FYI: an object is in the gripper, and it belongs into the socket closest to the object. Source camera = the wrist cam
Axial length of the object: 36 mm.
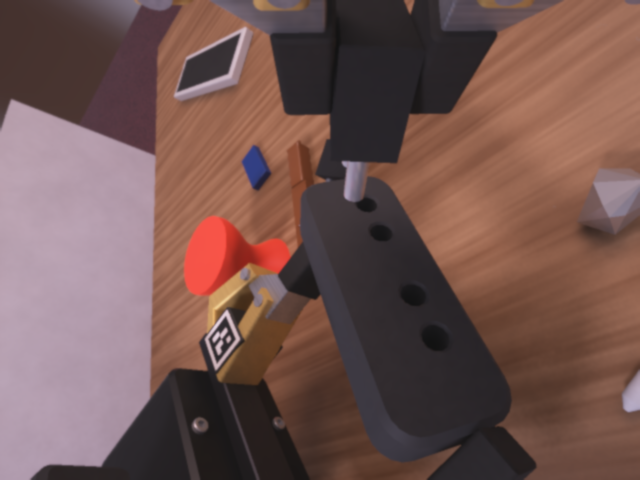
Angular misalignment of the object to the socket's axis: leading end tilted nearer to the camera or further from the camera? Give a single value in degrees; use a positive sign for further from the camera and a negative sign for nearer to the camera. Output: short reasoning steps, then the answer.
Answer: Leading end at [352, 178]
30 mm back along its center line: [370, 51]
If it were straight, that would be at [372, 51]
The difference has a component of 0.3 px nearer to the camera
At about 2.31 px/mm, that's 0.3 / 2.31 = 0.1 mm
Its rear end leans asin(0.1 / 30) = 0° that way
Answer: 0
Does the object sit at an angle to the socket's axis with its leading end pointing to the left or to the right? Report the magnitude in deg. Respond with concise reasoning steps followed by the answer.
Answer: Leading end at [352, 178]
30 mm back along its center line: [370, 51]
If it were straight, that would be at [372, 51]
The difference has a component of 2.3 px to the left
At about 5.45 px/mm, that's 2.3 / 5.45 = 0.4 mm
Its rear end leans asin(0.4 / 30) = 1° that way, so its leading end points to the right
Answer: 1° right
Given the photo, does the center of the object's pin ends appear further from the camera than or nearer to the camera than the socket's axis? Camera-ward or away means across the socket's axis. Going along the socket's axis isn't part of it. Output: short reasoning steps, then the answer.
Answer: Leading end at [352, 178], socket at [374, 216]
Gap along the axis ≈ 19.5 mm
Pushed straight in, it lands at [344, 230]
Its miss has a component of 19.7 px nearer to the camera
Scale that way ≈ 2.47 px/mm
Offset = 19.7 / 2.47 = 8.0 mm
Answer: Nearer
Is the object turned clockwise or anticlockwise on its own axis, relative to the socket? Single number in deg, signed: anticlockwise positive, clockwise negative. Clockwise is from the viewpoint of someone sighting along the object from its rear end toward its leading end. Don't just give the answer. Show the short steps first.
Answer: Across its leading end, its midline runs from [343, 177] to [361, 178]
Matched to the socket, that would run from [343, 179] to [361, 176]
So it's rolled about 16° clockwise
Answer: -16
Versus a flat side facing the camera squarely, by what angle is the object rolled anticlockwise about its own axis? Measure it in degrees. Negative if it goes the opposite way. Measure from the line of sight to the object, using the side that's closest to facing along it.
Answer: 8
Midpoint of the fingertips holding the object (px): [366, 80]
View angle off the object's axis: 50°
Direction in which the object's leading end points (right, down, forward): [-0.04, 0.65, 0.76]
